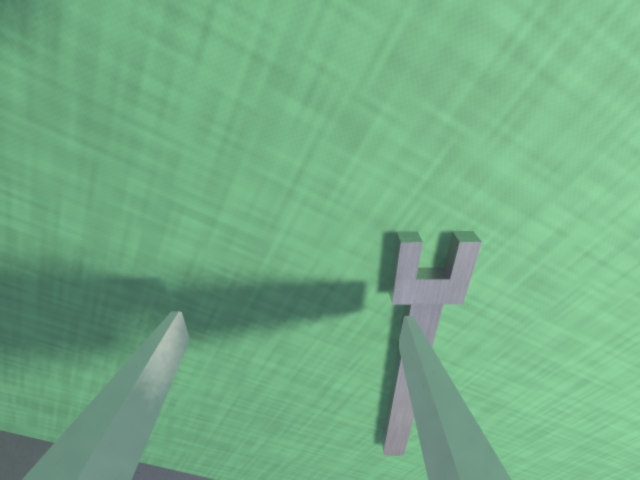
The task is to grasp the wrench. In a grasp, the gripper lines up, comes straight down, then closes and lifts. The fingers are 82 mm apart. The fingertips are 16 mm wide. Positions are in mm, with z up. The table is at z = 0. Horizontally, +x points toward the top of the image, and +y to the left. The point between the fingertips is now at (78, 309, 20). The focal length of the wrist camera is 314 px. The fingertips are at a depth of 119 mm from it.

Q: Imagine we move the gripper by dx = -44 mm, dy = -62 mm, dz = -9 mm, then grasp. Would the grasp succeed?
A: No.

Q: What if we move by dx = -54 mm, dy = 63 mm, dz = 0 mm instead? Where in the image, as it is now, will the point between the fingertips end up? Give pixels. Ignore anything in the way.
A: (164, 405)

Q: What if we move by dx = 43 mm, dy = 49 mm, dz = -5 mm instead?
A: (138, 219)
